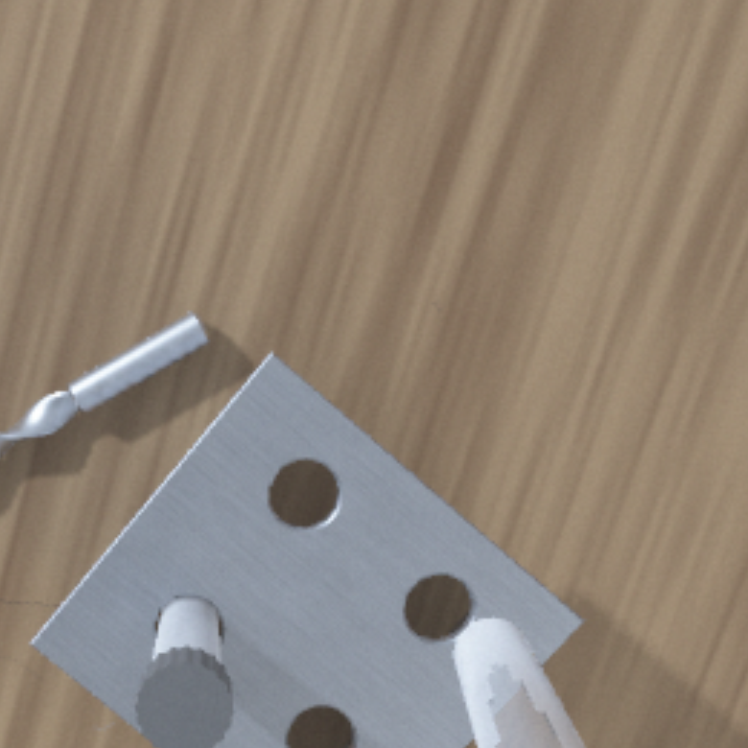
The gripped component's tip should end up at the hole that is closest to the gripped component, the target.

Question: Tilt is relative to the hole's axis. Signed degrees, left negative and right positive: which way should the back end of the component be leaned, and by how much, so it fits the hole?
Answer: +7.4°
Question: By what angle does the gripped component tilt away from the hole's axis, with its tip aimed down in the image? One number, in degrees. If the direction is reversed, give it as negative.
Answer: -0.3
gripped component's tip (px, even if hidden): x=490, y=652
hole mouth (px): x=439, y=609
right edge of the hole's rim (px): x=474, y=609
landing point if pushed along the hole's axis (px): x=446, y=608
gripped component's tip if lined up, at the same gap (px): x=482, y=653
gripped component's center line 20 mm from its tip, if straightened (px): x=520, y=681
